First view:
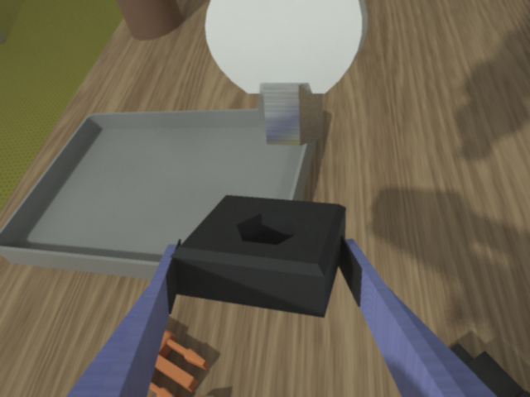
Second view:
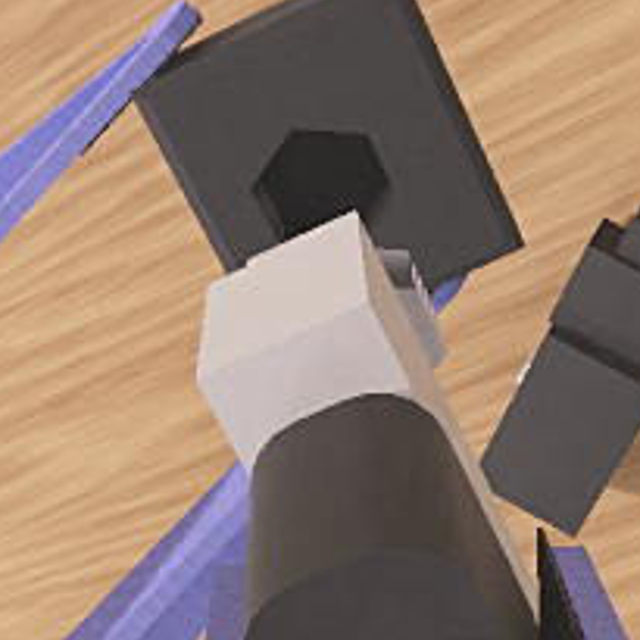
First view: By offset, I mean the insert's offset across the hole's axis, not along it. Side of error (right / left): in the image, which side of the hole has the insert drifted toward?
Right
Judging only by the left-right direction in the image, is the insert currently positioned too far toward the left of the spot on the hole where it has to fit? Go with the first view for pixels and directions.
No
